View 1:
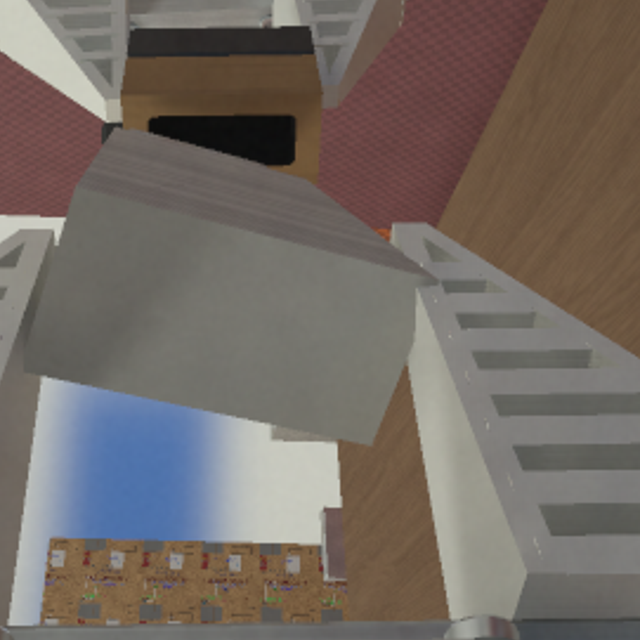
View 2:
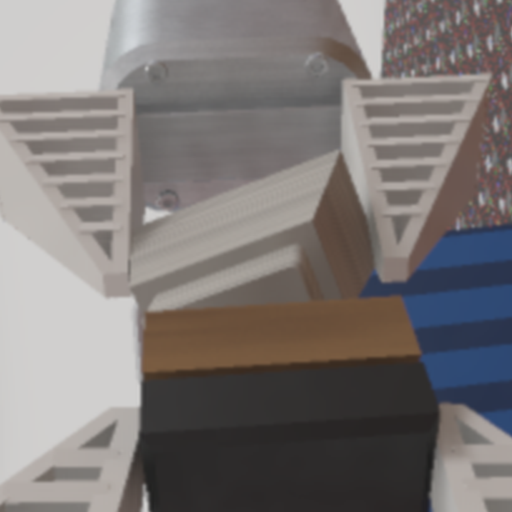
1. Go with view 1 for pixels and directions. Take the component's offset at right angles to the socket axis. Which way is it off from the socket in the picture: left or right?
Left

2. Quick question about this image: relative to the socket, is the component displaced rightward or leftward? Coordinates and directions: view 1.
It's displaced leftward.

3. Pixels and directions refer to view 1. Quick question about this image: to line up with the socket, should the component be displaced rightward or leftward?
It should be displaced rightward.

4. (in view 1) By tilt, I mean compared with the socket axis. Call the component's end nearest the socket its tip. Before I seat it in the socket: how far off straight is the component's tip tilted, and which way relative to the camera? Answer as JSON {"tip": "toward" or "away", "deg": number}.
{"tip": "away", "deg": 18.3}

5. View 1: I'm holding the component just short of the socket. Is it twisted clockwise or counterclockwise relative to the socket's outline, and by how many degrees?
Clockwise, 20.6 degrees.

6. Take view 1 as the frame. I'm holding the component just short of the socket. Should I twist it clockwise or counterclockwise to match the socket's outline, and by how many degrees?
Counterclockwise, 20.6 degrees.

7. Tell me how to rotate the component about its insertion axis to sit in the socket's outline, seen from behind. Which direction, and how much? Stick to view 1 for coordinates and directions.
Counterclockwise, 20.6 degrees

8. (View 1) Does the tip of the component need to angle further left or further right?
Further right

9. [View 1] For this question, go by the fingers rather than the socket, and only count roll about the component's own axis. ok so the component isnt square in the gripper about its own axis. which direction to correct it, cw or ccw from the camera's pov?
ccw
